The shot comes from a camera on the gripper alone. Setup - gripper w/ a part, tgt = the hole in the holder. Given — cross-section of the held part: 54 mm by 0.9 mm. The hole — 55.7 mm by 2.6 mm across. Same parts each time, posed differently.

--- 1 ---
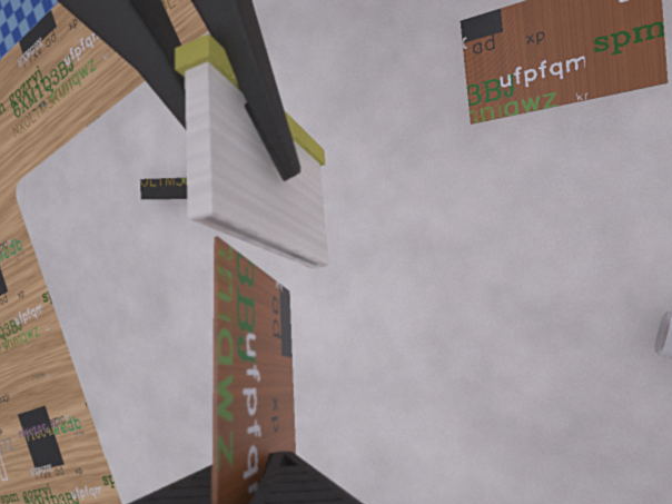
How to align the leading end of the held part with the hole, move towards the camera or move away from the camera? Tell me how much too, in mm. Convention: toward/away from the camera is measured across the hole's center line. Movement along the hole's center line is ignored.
5.5 mm away
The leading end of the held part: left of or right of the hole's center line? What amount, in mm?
3.6 mm left
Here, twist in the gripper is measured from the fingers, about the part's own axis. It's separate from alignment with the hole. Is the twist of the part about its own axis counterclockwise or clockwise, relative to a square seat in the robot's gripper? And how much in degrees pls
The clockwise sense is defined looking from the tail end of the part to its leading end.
6° counterclockwise

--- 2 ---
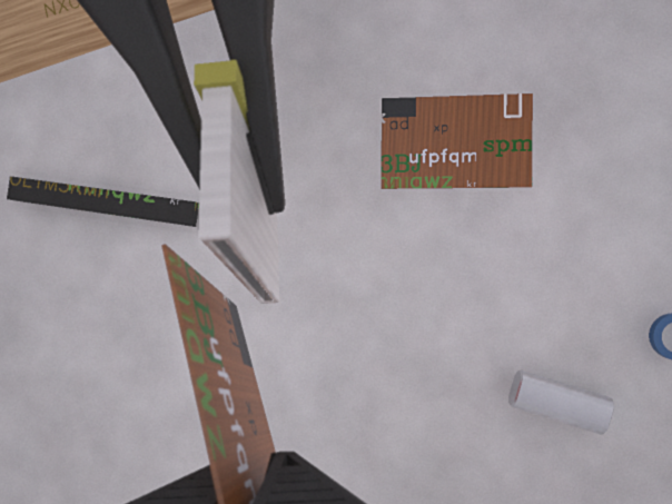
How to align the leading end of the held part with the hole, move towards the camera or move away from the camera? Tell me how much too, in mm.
0.2 mm away
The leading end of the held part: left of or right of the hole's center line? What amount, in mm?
10.4 mm left
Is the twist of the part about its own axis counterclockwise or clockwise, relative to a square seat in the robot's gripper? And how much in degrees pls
0°

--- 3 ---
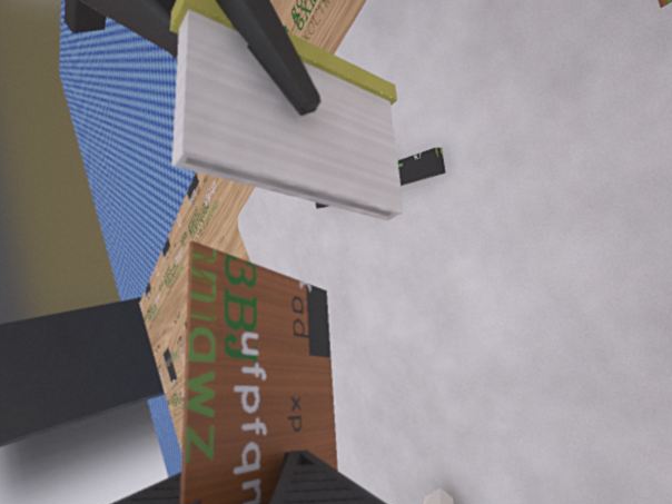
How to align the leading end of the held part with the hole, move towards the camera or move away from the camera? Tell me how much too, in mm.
13.2 mm towards
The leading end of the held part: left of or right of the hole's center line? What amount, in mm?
8.4 mm left
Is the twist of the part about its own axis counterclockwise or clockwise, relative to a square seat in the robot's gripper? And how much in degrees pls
26° counterclockwise

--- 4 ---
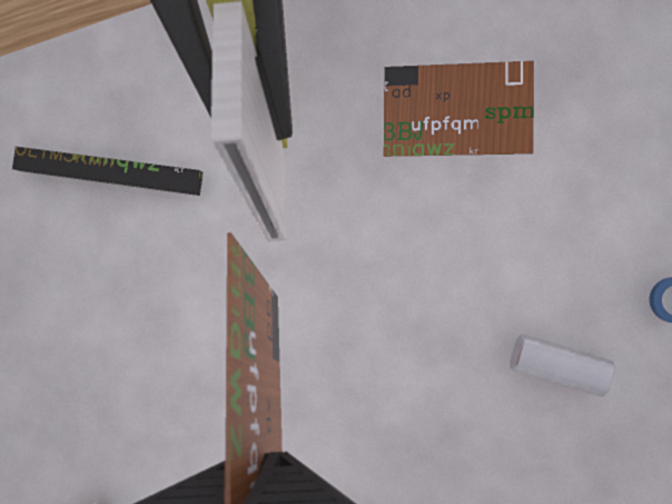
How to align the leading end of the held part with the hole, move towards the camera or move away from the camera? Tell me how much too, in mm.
0.0 mm
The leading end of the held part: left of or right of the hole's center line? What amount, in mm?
0.0 mm
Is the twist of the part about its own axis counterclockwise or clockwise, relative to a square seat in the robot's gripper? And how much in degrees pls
0°

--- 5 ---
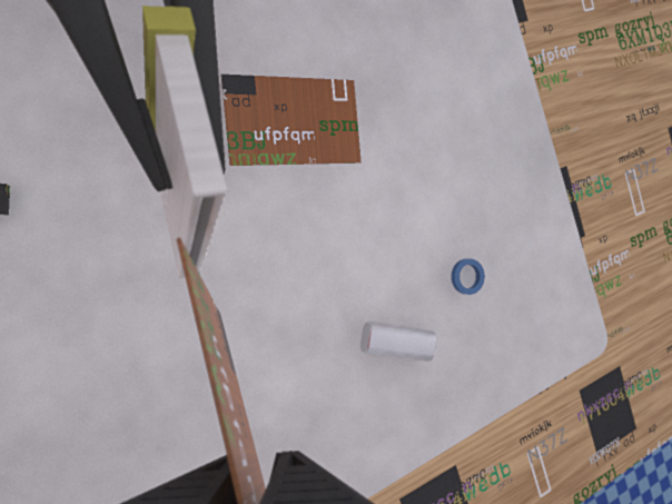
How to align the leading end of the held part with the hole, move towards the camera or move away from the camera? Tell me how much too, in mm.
6.6 mm towards
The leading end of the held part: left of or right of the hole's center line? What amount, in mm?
0.9 mm left
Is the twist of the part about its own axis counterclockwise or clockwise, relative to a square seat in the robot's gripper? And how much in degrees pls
8° clockwise

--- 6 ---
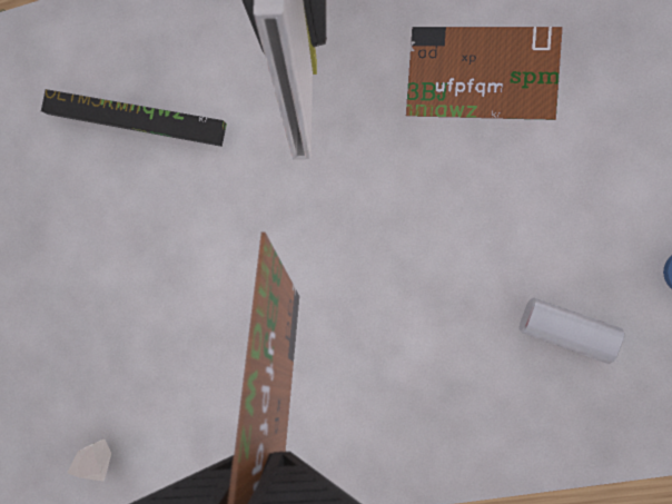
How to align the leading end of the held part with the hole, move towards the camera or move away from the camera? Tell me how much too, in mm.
3.9 mm towards
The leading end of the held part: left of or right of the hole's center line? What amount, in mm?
0.5 mm right
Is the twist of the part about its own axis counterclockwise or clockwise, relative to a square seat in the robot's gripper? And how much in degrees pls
0°

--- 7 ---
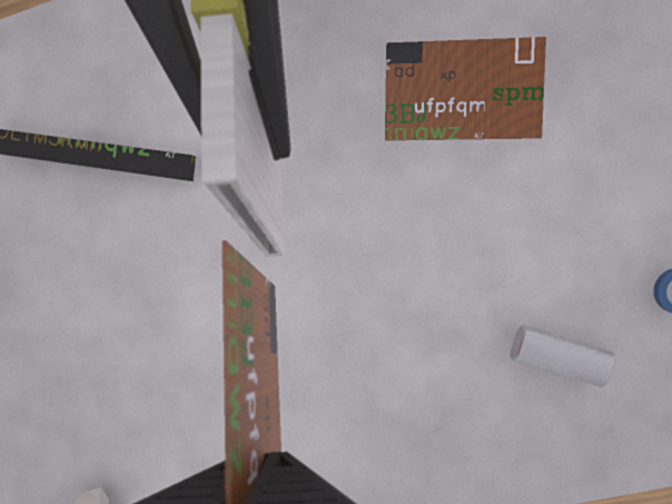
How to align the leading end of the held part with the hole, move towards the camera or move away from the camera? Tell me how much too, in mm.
0.4 mm away
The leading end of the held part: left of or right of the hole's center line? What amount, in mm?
0.1 mm left
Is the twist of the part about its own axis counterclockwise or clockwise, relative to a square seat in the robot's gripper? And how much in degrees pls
0°
